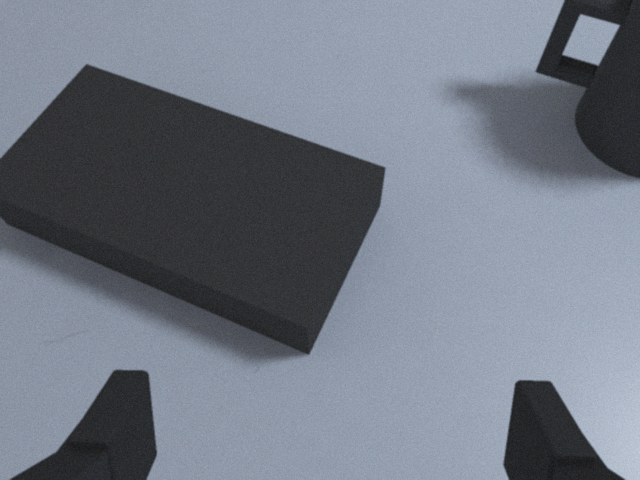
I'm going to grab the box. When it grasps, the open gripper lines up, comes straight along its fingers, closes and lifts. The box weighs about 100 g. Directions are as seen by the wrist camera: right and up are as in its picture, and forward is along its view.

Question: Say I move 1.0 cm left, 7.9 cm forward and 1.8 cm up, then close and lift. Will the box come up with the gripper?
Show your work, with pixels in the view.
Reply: Open fingertips: (188, 301) and (412, 306)
Their height above the table: 4.3 cm
Way in: clear.
Between the pads: nothing. They close 0.6 cm short of it.
Answer: No.

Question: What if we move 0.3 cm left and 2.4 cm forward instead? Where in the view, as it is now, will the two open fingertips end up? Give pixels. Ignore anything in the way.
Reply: (166, 387) and (466, 395)

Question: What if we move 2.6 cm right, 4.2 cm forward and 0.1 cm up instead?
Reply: (276, 368) and (547, 375)

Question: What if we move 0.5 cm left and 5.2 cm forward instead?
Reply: (185, 366) and (440, 372)

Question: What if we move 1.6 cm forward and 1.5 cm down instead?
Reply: (171, 454) and (488, 463)
